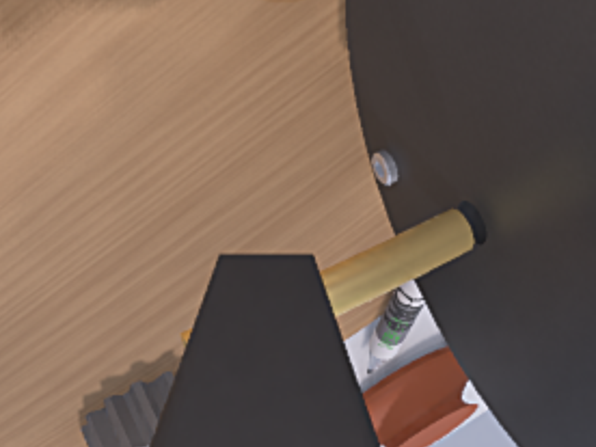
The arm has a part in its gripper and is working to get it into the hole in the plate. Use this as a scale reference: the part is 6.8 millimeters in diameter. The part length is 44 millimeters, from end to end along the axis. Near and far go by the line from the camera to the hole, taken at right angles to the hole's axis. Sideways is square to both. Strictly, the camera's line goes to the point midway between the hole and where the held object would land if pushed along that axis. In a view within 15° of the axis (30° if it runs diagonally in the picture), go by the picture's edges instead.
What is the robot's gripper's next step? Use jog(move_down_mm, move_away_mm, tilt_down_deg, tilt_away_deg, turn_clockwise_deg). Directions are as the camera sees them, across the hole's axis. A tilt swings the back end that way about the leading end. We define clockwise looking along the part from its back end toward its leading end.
jog(-0.1, 0.0, 0, 0, 0)

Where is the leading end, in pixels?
[460, 229]

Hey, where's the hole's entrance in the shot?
[472, 222]

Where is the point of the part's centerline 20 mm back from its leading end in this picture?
[345, 286]

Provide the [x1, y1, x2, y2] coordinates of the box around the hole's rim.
[457, 200, 486, 244]

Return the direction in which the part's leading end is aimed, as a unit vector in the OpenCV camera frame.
[0.89, -0.34, 0.29]

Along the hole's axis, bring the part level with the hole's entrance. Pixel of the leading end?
[472, 223]

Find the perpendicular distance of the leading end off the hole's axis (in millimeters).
0 mm
